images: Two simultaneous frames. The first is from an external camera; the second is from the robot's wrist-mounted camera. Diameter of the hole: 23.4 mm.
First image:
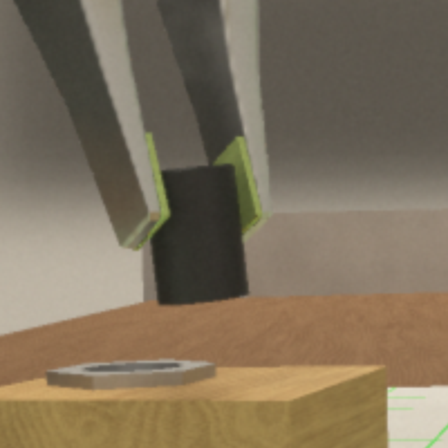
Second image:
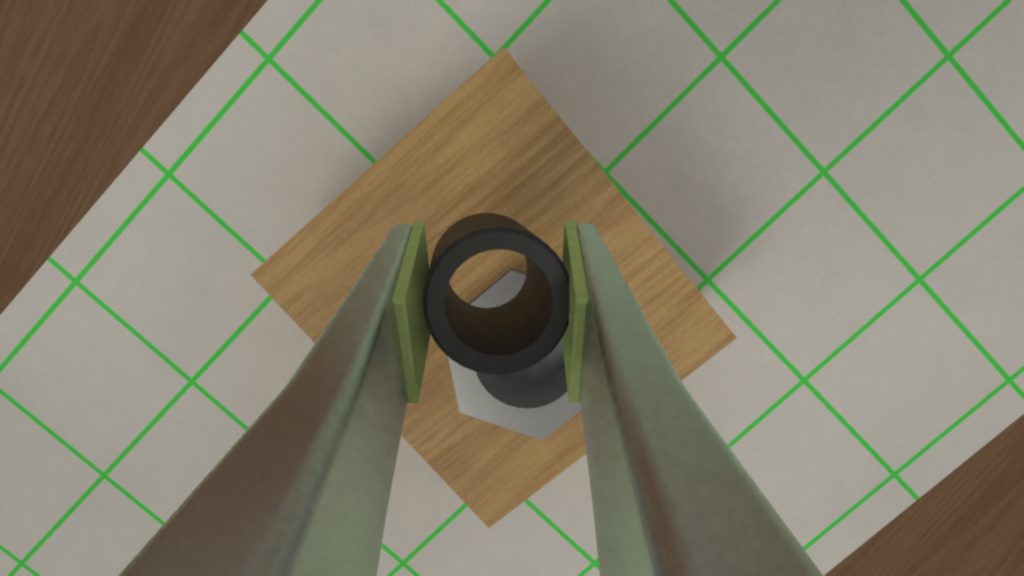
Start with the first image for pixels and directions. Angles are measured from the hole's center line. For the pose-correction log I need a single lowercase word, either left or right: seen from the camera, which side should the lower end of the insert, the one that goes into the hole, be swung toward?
left
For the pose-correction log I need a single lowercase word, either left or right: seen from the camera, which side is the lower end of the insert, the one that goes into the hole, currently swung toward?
right
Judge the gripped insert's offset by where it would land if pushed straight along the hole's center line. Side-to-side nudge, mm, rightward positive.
-16 mm
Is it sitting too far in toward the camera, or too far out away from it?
Too far in toward the camera
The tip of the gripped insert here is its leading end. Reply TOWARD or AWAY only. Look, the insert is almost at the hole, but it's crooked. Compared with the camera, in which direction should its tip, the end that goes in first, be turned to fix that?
TOWARD
